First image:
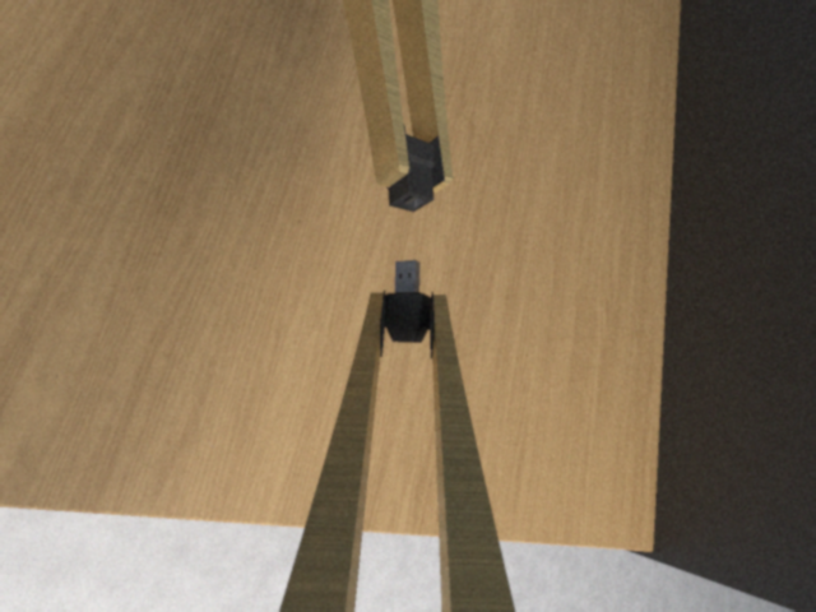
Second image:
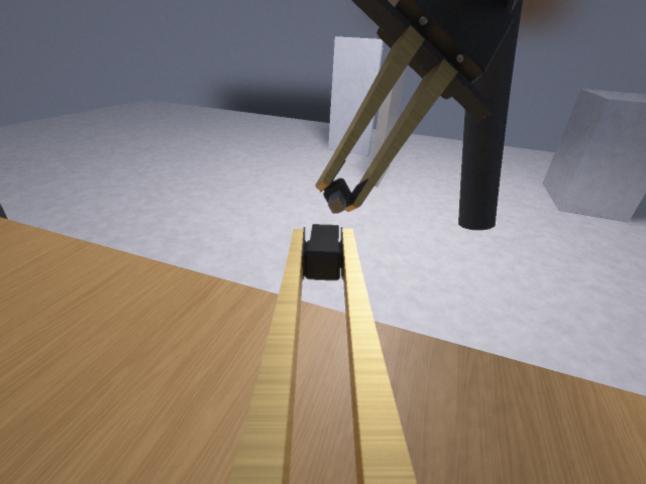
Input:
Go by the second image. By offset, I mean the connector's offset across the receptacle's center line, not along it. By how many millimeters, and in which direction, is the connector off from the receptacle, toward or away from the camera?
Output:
1.5 mm toward the camera

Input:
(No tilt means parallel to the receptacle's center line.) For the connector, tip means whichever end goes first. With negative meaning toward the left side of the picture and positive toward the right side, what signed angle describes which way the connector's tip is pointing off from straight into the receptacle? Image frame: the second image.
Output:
-2°

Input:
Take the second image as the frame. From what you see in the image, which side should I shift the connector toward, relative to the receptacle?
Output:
The left

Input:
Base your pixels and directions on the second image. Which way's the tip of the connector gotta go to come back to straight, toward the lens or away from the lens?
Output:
Away

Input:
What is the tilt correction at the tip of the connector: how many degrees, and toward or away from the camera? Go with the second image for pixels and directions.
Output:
7° away from the camera
